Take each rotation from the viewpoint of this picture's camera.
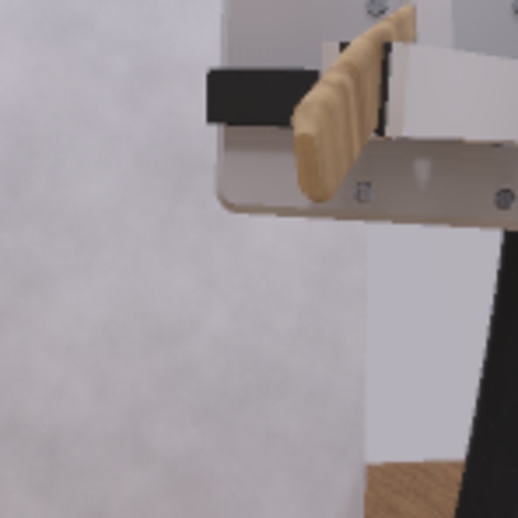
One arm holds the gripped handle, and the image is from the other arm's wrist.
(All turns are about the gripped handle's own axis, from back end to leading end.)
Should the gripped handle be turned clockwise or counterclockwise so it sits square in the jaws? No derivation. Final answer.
Clockwise
